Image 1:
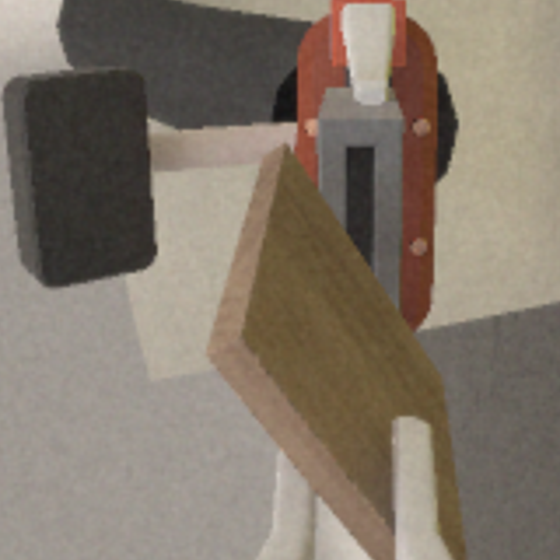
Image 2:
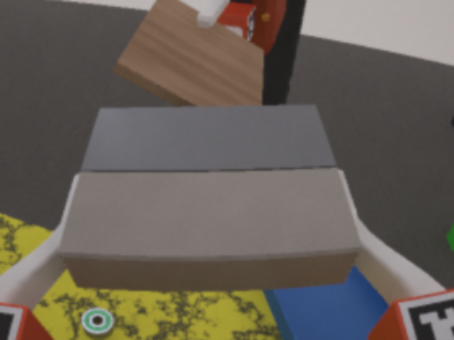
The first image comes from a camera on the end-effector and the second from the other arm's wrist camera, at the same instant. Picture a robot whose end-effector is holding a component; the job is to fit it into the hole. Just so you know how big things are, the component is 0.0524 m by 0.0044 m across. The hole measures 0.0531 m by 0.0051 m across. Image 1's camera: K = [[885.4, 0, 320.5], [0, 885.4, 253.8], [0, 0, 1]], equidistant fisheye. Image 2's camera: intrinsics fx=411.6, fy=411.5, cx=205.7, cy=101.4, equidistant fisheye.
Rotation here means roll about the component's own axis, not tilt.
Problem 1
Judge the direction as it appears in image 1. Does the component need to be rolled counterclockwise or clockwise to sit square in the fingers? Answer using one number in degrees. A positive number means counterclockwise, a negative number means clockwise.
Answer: -31

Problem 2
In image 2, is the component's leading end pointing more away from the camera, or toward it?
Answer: Toward
